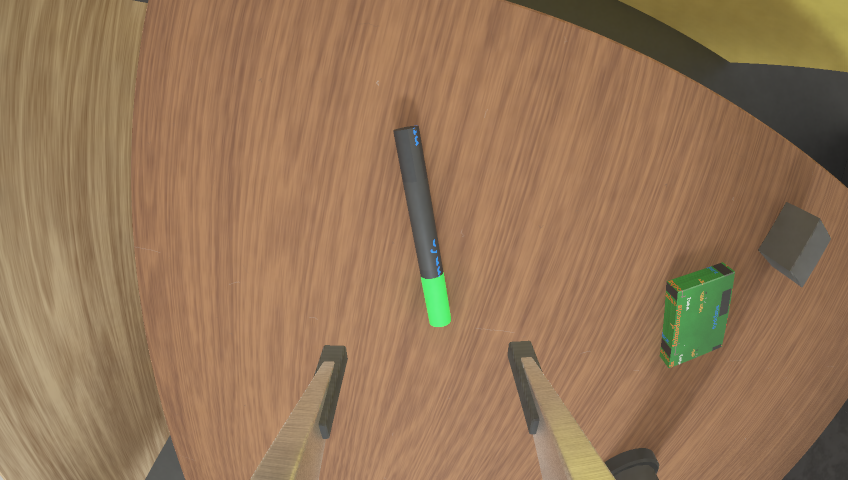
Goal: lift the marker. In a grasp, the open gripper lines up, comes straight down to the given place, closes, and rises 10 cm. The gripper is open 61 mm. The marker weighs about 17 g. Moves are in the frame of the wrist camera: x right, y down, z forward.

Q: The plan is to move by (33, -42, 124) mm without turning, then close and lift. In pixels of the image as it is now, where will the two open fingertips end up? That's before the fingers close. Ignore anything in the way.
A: (429, 240) and (517, 238)

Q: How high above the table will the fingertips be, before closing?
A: 3 mm

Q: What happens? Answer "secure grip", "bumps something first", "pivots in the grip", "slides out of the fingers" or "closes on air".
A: bumps something first

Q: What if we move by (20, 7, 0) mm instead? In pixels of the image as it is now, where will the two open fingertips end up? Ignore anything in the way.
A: (400, 371) and (557, 363)

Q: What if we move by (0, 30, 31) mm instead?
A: (362, 393) and (491, 391)
